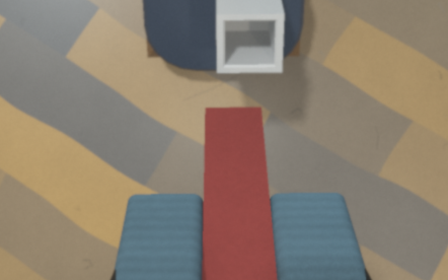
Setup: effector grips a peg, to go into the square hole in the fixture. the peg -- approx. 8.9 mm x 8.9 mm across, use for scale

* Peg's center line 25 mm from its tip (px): [237, 258]
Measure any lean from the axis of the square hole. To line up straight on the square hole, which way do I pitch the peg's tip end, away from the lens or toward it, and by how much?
Away from the lens, 6°
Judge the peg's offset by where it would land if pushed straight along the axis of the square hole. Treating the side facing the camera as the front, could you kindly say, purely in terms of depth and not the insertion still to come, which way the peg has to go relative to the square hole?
Toward the back
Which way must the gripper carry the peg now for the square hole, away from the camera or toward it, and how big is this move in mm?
Away from the camera, 1 mm.
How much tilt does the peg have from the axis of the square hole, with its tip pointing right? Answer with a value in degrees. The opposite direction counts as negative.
+1
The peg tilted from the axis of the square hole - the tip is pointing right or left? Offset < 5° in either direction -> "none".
none
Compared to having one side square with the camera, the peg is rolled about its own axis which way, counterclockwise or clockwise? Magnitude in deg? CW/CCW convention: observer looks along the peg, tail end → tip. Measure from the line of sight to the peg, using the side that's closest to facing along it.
Clockwise, 2°
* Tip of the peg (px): [233, 128]
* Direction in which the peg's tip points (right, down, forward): [0.01, -0.53, 0.85]
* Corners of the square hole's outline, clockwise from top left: [224, 21], [275, 21], [274, 65], [225, 65]
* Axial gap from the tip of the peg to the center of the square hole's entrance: 29 mm
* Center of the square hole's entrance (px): [249, 44]
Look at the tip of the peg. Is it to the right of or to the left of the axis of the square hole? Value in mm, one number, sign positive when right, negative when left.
-4
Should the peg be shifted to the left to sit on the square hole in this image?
No
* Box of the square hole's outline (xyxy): [224, 21, 275, 65]
